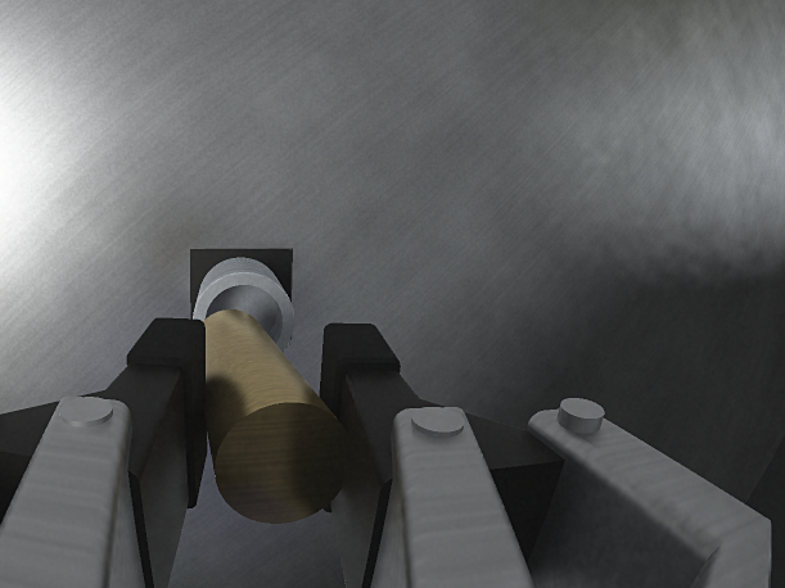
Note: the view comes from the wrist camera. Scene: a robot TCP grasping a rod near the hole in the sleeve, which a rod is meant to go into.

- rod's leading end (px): (230, 344)
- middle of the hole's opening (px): (244, 323)
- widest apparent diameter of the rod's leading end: 72 px
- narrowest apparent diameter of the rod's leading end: 69 px
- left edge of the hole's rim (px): (205, 326)
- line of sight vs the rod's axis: 16°
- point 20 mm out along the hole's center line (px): (247, 349)
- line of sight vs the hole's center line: 15°
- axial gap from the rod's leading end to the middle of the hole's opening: 10 mm
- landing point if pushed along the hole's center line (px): (229, 332)
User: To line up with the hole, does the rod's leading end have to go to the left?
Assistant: no
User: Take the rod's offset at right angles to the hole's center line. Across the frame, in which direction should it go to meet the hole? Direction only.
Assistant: right
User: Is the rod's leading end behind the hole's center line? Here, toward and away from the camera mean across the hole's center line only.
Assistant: yes
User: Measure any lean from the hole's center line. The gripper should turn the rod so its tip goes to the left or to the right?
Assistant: So the tip goes to the right.
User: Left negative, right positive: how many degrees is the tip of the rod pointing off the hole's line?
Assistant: -6°
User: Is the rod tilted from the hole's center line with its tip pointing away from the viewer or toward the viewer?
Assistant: away
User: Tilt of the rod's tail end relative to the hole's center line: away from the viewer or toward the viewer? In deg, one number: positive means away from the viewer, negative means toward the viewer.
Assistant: -2
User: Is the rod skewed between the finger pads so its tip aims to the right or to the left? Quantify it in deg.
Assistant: 11° left
